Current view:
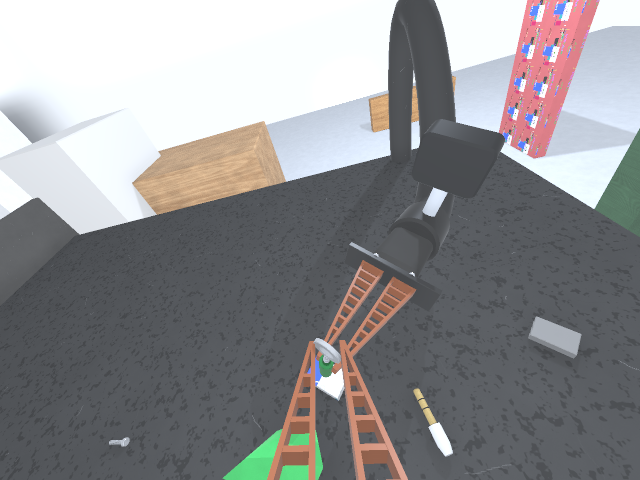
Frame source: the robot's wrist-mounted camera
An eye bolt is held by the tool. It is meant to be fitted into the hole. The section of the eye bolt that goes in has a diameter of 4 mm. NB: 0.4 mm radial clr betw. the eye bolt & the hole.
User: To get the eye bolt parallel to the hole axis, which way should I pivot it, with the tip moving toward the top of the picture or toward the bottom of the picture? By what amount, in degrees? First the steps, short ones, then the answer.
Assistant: Tip at (326, 359)
20 mm back along its center line: (327, 350)
If it were straight, that would be at (327, 350)
The difference has a component of 0.0 px toward the top of the picture
At about 2.0 px/mm, that's 0.0 / 2.0 = 0.0 mm
Its rear end leans asin(0.0 / 20) = 0° that way
=> 0°

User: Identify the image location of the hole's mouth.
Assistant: (326, 361)

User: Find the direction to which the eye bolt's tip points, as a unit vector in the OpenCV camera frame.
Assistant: [0.01, 0.63, 0.77]

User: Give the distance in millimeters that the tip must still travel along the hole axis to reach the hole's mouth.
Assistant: Unclear from nearly end-on: roughly 0 to 6 mm. A look from the side would help.

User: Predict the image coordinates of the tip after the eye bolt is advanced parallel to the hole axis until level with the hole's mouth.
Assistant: (326, 360)
